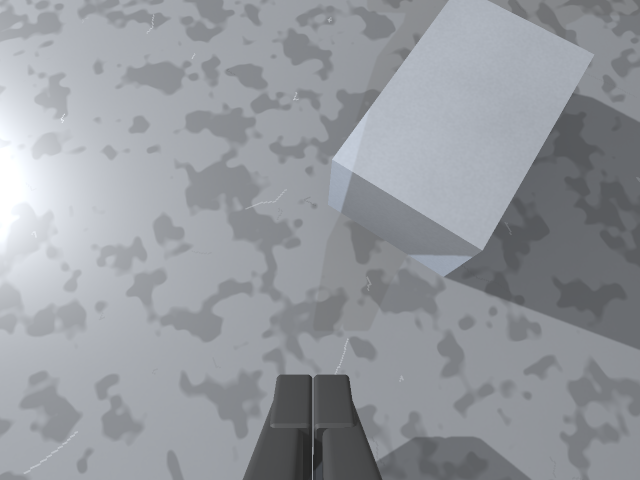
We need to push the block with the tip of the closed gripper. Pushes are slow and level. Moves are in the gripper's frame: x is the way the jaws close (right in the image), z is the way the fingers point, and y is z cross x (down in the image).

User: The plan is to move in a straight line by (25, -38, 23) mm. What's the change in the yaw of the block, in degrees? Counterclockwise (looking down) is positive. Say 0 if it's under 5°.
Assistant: 0

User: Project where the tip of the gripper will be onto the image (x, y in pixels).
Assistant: (418, 201)

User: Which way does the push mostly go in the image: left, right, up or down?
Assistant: up

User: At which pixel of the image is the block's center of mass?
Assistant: (451, 135)
